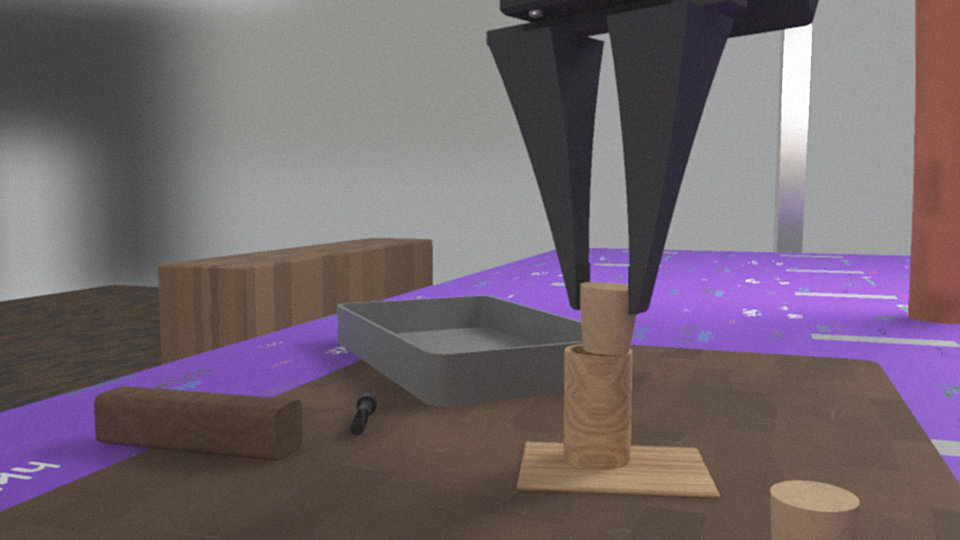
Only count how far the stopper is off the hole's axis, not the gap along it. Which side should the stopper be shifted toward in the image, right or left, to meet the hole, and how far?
Left, 2.9 mm
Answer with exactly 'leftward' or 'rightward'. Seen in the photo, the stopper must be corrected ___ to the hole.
leftward
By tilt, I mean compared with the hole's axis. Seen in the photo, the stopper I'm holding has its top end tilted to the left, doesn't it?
No
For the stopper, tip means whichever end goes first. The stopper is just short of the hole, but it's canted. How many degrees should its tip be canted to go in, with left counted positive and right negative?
-3°
